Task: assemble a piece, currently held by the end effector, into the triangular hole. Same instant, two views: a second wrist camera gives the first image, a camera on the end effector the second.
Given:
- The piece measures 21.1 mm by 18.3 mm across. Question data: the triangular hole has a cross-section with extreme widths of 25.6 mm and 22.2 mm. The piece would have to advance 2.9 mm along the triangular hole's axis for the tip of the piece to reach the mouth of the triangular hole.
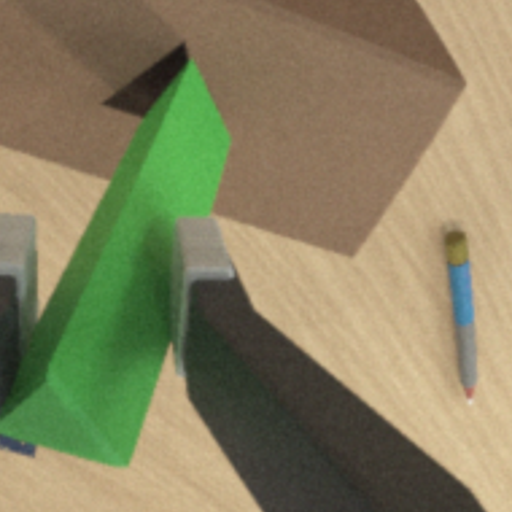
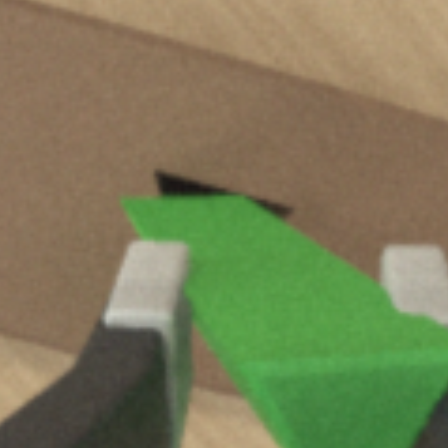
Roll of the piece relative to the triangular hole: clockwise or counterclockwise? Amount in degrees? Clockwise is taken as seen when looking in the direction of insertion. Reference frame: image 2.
Counterclockwise, 15°
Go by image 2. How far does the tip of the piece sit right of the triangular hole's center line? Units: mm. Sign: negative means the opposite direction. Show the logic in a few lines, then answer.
Leading end at (180, 232), triangular hole at (213, 230)
Gap along the axis ≈ 2.9 mm
Pushed straight in, it lands at (179, 229)
Its miss has a component of 34.1 px left
Scale that way ≈ 5.84 px/mm
Offset = 34.1 / 5.84 = 5.8 mm
So: -5.8
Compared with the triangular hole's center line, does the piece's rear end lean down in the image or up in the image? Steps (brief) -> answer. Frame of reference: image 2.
Leading end at (180, 232)
50 mm back along its center line: (252, 311)
If it were straight, that would be at (188, 300)
The difference has a component of 13.5 px down in the image
At about 8.22 px/mm, that's 13.5 / 8.22 = 1.6 mm
Its rear end leans asin(1.6 / 50) = 2° that way, so its leading end points up in the image
So: Down
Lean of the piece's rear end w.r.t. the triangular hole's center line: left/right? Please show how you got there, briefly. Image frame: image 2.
Leading end at (180, 232)
50 mm back along its center line: (252, 311)
If it were straight, that would be at (188, 300)
The difference has a component of 64.6 px right
At about 8.48 px/mm, that's 64.6 / 8.48 = 7.6 mm
Its rear end leans asin(7.6 / 50) = 9° that way, so its leading end points left
So: Right
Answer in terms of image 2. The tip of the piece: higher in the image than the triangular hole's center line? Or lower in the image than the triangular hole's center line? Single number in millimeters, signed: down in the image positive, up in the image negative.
-0.3
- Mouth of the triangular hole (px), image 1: (163, 95)
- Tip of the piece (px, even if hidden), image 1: (188, 105)
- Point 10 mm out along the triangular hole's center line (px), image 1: (159, 119)
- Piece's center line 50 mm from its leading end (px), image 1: (128, 249)
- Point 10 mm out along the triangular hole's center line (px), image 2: (217, 240)
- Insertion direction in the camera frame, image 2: [-0.09, -0.09, 0.99]
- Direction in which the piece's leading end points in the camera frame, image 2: [-0.24, -0.12, 0.96]
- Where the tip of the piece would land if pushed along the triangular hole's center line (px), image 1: (188, 98)
